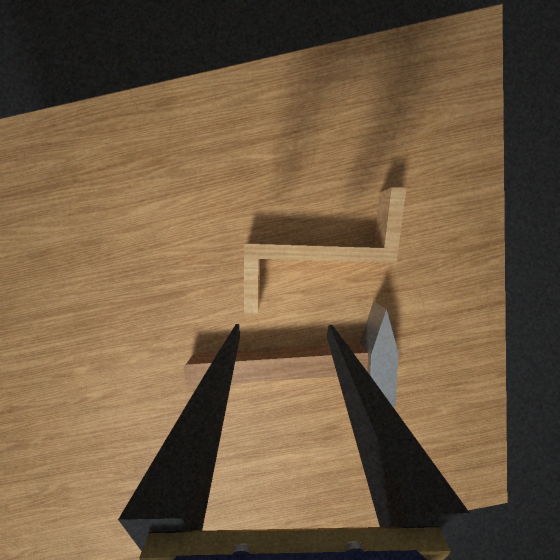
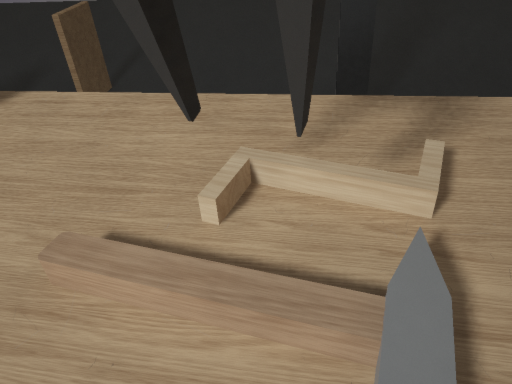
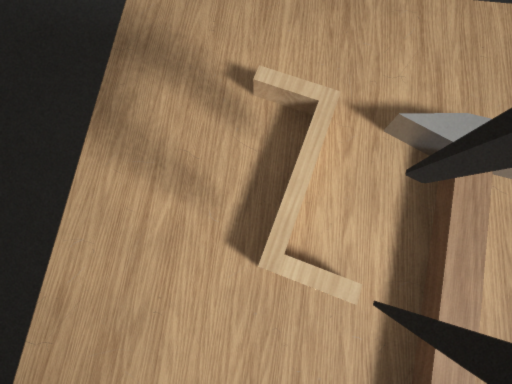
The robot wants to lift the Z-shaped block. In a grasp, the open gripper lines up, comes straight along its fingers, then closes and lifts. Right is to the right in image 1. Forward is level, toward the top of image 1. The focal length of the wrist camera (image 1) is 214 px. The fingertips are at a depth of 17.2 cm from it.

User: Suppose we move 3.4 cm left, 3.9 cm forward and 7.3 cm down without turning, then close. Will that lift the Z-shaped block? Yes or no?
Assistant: Yes
